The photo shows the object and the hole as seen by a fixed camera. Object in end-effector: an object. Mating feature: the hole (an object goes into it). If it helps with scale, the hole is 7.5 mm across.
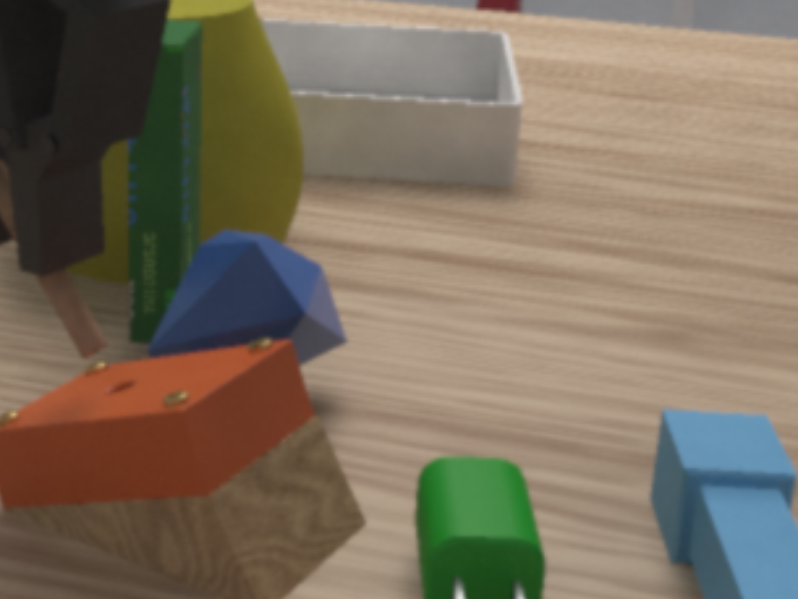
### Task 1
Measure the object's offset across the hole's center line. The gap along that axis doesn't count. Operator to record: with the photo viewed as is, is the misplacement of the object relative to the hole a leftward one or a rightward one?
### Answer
Leftward
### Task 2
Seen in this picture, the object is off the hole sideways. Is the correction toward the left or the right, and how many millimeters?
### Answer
Toward the right, 2.8 mm
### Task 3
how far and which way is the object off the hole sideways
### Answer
2.8 mm left
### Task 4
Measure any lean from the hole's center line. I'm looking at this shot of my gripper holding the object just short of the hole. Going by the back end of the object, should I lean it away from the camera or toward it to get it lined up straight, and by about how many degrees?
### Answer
Toward the camera, 13°
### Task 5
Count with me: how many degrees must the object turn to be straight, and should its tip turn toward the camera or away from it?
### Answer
13 degrees, away from the camera.
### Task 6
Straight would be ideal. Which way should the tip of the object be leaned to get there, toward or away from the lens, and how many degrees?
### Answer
Away from the lens, 13°
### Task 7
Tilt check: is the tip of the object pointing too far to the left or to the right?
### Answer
right
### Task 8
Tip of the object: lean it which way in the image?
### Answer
Left
